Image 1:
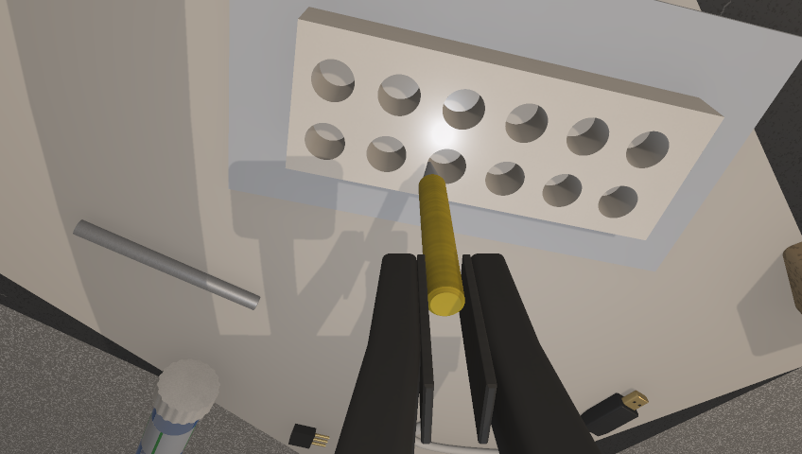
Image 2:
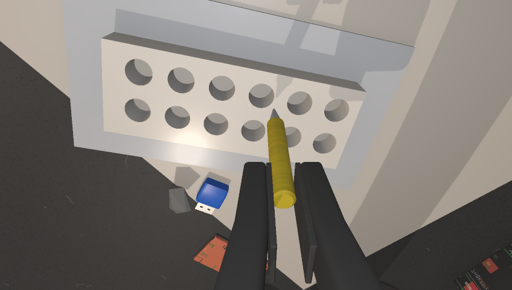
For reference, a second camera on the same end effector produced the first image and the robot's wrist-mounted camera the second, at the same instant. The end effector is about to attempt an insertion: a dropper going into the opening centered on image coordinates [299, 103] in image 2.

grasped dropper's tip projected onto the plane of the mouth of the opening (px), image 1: (429, 153)
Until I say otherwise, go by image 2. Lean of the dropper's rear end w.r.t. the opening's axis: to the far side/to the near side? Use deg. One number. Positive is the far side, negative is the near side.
2
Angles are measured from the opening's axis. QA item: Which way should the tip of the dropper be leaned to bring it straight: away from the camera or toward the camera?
The tip should be leaned 2° away from the camera.
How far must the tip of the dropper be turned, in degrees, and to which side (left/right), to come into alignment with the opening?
3 degrees, left
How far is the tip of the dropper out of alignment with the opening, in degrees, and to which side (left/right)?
3 degrees, right
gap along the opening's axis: 0.0077 m
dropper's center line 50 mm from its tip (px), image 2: (279, 160)
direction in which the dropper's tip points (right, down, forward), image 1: [0.00, -0.54, 0.84]
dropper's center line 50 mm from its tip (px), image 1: (438, 241)
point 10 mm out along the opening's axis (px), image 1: (384, 167)
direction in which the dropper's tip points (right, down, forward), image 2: [0.00, -0.54, 0.84]
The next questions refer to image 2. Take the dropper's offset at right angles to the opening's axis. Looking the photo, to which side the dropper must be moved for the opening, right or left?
Right
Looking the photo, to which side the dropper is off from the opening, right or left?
Left
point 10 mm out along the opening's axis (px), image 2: (302, 110)
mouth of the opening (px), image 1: (386, 154)
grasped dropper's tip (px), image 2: (273, 109)
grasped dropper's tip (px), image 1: (429, 163)
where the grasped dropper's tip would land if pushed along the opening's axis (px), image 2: (272, 104)
